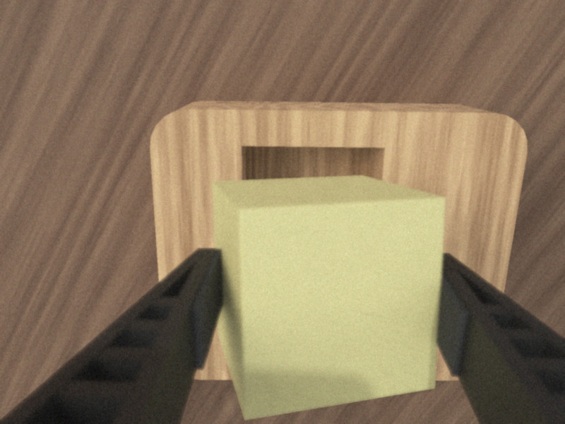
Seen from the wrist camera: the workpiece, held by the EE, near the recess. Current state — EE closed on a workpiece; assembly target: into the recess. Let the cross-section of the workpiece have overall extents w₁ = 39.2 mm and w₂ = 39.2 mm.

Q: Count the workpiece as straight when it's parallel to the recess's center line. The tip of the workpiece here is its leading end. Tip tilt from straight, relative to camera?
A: 4° away from the camera.
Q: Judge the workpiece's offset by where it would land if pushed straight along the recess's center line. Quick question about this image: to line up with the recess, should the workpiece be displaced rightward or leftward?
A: It should be displaced rightward.
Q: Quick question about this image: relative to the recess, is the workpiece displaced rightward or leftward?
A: It's displaced leftward.
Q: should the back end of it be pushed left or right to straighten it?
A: left
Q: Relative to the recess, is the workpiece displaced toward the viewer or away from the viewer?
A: Away from the viewer
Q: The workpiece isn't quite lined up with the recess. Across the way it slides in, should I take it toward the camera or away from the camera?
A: toward
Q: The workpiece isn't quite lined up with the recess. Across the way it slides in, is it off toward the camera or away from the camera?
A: away
